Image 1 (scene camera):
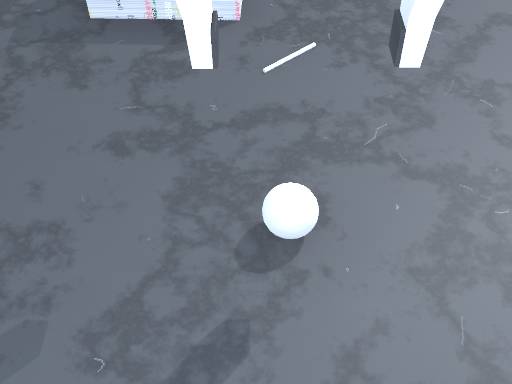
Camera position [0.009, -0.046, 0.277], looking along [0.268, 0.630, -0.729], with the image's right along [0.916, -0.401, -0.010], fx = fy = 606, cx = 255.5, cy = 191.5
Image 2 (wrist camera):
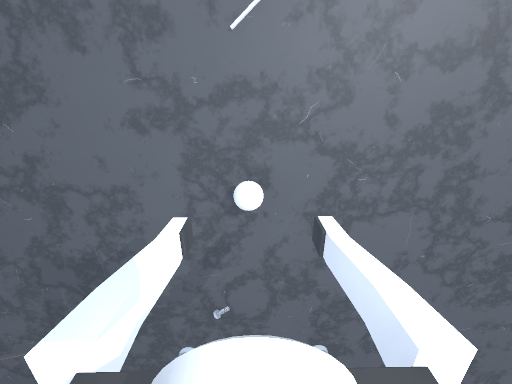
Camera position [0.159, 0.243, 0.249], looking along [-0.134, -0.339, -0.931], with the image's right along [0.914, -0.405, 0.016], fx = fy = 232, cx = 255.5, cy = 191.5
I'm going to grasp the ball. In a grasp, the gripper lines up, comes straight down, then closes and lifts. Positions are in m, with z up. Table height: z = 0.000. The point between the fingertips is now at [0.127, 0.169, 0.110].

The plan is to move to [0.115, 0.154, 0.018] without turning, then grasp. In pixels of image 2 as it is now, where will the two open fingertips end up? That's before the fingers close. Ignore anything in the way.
[210, 199] and [286, 199]

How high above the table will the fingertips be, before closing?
0.018 m

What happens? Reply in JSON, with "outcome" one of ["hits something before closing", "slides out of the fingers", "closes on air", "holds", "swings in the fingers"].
{"outcome": "holds"}
